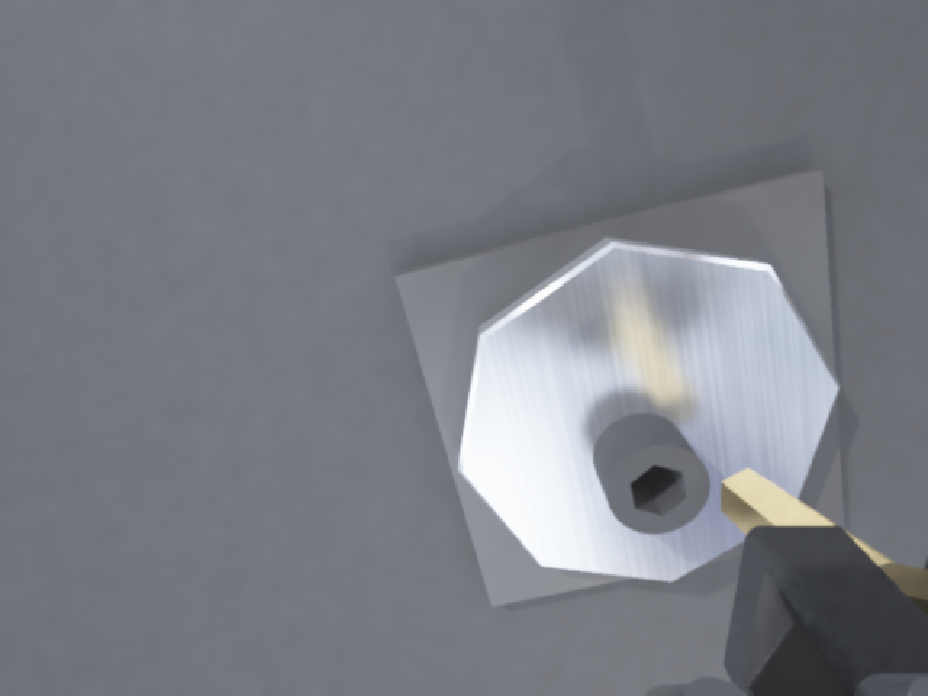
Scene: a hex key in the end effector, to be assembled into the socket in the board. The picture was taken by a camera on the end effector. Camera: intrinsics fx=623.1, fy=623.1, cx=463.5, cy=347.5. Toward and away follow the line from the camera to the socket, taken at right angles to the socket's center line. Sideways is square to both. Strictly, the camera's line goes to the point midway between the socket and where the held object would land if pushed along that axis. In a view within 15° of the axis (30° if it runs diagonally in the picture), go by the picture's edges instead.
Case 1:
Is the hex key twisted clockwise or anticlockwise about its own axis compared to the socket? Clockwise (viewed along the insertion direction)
clockwise

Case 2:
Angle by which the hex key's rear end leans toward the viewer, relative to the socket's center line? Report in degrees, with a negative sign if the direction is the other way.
15
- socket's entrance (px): [658, 490]
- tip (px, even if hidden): [745, 495]
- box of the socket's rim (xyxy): [630, 465, 686, 515]
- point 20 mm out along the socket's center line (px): [700, 568]
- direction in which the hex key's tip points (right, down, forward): [0.08, -0.06, 1.00]
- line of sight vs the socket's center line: 36°
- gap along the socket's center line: 3.8 mm
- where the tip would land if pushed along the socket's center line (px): [735, 483]
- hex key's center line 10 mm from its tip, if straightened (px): [774, 532]
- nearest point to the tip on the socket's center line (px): [665, 503]
